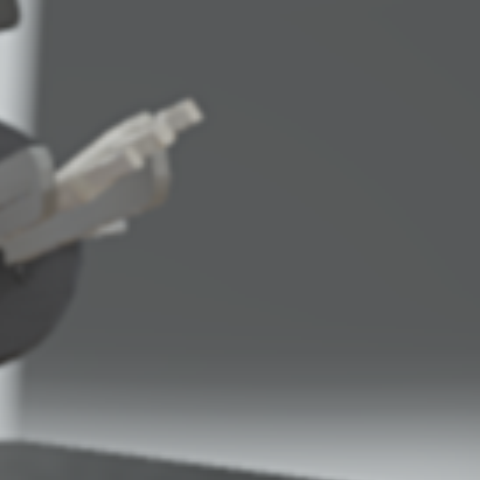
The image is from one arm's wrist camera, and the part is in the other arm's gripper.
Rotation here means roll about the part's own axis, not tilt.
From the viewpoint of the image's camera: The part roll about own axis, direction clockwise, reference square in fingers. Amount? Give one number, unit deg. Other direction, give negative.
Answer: -29

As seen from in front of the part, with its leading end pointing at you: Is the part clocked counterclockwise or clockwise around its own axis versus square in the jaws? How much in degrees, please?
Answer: counterclockwise, 29°
